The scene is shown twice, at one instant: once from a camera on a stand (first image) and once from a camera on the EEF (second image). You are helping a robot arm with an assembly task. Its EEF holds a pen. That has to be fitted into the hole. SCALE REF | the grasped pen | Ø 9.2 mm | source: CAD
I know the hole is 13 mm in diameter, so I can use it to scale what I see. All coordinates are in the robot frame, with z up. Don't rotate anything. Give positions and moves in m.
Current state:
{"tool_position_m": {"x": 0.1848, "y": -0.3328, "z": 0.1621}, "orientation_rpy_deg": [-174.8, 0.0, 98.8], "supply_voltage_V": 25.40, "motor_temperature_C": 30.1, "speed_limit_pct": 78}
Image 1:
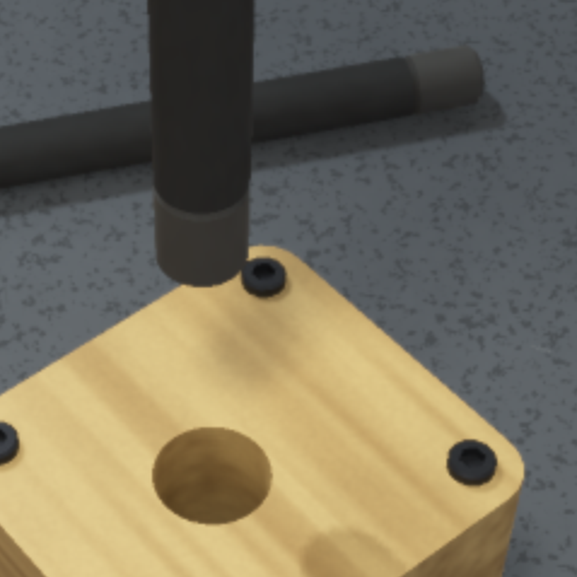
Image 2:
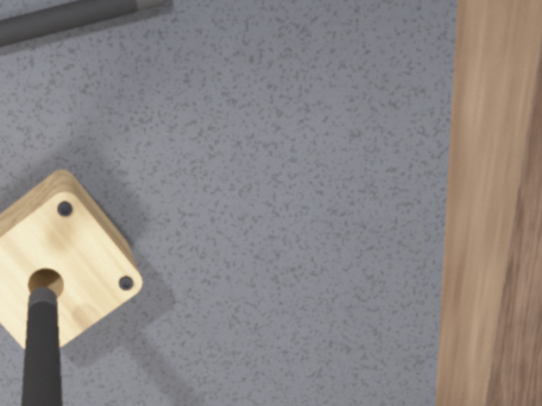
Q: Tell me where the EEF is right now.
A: {"x": 0.1848, "y": -0.3328, "z": 0.1621}
